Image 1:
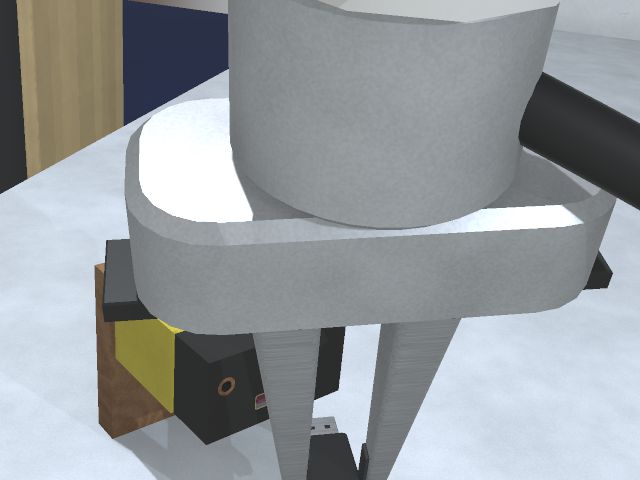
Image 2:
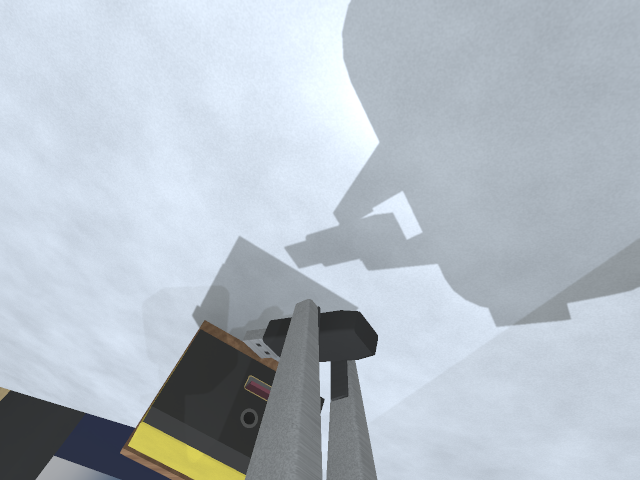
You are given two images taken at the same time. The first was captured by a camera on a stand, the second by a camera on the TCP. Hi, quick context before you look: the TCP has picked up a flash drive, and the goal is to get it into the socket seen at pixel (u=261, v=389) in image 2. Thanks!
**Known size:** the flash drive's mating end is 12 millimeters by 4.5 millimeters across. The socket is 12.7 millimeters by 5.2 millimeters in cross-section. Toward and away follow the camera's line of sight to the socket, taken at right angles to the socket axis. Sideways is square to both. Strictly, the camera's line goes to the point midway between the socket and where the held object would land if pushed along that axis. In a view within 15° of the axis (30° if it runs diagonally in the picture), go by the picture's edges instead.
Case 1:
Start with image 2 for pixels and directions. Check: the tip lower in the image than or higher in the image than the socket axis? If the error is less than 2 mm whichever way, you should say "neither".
Higher
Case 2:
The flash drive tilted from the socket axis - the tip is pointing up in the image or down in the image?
Up
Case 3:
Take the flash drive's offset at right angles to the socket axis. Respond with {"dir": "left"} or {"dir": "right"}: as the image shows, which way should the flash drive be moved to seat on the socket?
{"dir": "right"}
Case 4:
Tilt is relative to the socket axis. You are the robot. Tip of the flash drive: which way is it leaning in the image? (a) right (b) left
b
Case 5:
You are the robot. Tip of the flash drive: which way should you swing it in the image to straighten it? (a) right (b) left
a
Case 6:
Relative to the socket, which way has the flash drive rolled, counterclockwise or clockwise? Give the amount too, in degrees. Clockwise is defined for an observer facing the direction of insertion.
Counterclockwise, 4°
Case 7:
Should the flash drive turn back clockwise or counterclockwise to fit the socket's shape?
clockwise
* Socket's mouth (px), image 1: (270, 396)
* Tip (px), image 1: (316, 422)
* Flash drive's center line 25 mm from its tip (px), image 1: (329, 469)
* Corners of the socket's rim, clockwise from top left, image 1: (256, 396), (286, 384), (285, 397), (255, 409)
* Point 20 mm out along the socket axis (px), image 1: (307, 427)
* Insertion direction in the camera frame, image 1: [-0.63, -0.37, 0.68]
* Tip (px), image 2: (254, 344)
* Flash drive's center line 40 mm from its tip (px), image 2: (344, 335)
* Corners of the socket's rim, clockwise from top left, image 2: (250, 375), (278, 391), (273, 403), (244, 387)
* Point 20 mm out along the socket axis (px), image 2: (281, 372)
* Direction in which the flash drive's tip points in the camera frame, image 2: [-0.81, 0.22, 0.54]
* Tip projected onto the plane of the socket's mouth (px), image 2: (244, 356)
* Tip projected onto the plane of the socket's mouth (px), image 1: (296, 405)
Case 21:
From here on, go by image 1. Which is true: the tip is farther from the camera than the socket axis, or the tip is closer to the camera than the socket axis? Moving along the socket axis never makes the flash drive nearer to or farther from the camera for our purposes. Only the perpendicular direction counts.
Farther
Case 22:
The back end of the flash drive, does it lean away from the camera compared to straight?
No
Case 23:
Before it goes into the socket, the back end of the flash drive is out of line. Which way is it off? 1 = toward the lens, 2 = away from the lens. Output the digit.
1
